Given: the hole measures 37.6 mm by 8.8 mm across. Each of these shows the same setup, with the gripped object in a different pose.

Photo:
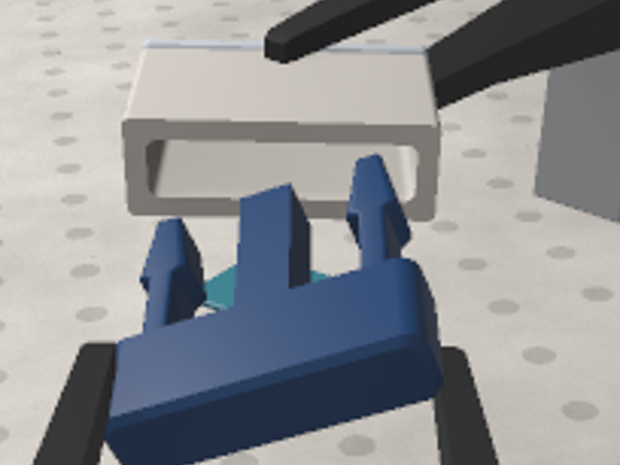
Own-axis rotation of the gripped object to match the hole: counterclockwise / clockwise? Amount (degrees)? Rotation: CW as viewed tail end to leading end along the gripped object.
clockwise, 21.9°

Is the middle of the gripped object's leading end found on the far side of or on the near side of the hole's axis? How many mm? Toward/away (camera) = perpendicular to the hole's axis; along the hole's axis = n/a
far side, 3.5 mm
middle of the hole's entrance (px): [282, 171]
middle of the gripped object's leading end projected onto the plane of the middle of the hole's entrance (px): [277, 193]

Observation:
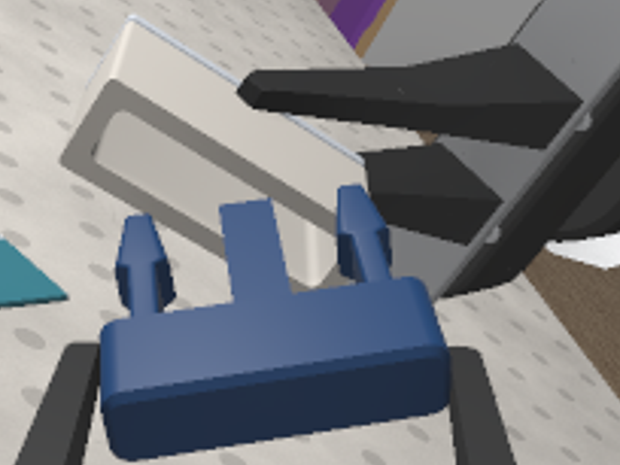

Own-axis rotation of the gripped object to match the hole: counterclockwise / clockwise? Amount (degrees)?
clockwise, 39.4°

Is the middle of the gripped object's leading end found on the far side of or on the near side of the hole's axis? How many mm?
far side, 1.2 mm
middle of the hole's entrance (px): [221, 202]
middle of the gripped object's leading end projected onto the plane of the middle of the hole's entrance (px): [248, 212]

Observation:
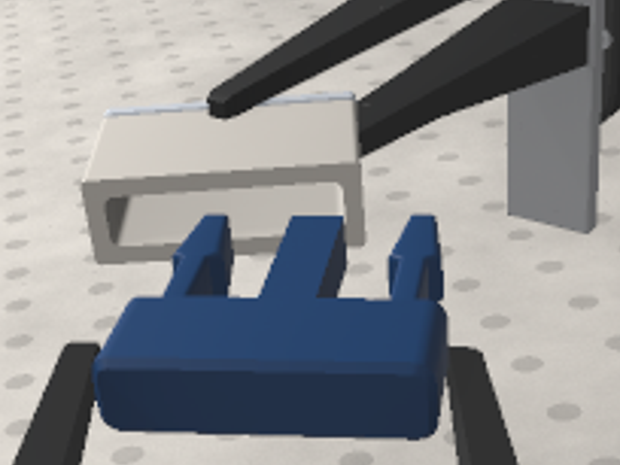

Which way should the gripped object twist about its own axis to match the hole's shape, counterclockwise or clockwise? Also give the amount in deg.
clockwise, 0.4°

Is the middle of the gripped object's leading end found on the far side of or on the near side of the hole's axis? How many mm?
near side, 9.3 mm
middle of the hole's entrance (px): [225, 214]
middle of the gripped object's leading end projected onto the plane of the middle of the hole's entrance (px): [319, 167]

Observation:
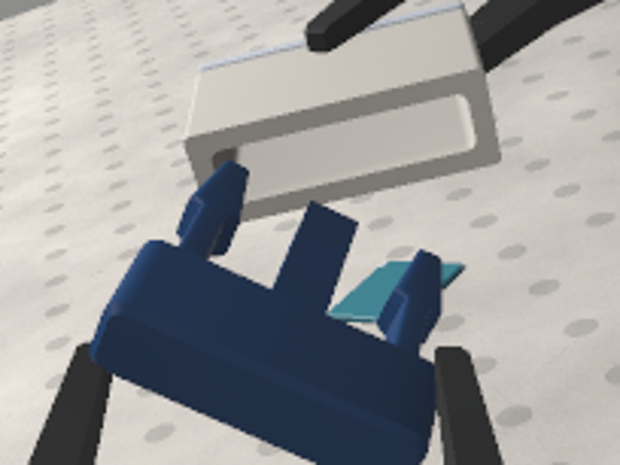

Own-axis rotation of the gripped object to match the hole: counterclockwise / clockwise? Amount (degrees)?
counterclockwise, 36.5°

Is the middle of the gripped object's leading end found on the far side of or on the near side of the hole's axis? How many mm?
far side, 7.1 mm
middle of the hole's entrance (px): [343, 150]
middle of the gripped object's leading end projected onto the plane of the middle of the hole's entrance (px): [325, 196]
